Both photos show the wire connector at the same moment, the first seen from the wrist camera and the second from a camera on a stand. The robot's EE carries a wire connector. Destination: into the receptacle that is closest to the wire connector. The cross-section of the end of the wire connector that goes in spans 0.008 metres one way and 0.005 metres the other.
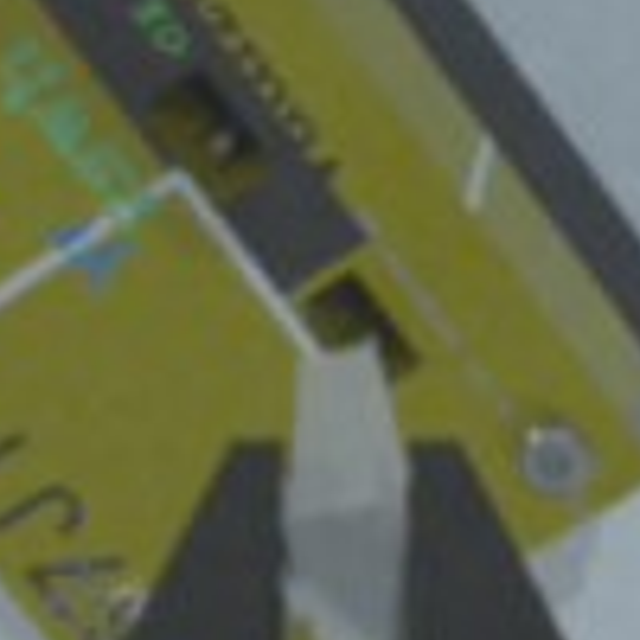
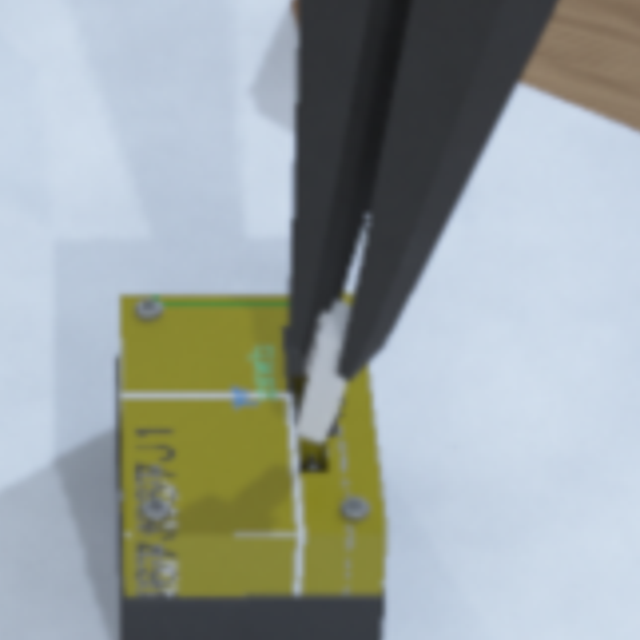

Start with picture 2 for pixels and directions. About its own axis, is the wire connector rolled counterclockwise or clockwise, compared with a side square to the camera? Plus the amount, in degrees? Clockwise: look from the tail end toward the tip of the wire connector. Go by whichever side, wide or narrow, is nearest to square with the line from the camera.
Can't tell exactly from this view: probably between 33° clockwise and 2° clockwise. I'd look again from closer, or from another side.
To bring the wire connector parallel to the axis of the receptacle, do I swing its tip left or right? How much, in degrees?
Right, 8°
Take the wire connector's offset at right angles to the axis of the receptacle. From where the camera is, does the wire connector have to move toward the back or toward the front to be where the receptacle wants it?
back
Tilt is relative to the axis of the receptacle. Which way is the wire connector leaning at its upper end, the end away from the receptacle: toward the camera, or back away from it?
Toward the camera
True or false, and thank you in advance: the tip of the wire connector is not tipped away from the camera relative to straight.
False
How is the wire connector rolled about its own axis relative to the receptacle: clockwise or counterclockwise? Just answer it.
Clockwise
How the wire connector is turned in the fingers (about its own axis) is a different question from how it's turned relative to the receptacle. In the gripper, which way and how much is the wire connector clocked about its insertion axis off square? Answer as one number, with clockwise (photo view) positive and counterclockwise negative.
-14°
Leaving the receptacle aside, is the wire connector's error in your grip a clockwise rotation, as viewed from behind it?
No
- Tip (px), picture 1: [350, 405]
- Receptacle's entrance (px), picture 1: [357, 336]
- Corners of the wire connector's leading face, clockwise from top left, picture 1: [299, 358], [373, 342], [401, 451], [328, 467]
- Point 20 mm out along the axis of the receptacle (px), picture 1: [312, 467]
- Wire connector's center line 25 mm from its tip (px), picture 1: [351, 585]
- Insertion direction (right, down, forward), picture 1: [0.14, -0.30, 0.94]
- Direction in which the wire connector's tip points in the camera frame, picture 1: [0.00, -0.27, 0.96]
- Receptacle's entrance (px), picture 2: [313, 455]
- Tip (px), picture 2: [315, 425]
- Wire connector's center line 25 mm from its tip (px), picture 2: [342, 324]
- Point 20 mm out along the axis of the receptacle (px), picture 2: [318, 372]
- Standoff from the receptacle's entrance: 9 mm
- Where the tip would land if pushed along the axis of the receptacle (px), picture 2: [313, 461]
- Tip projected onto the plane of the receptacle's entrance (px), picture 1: [368, 351]
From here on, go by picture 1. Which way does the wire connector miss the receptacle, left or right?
right
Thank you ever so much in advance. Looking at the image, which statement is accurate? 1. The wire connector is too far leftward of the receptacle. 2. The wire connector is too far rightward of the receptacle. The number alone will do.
2
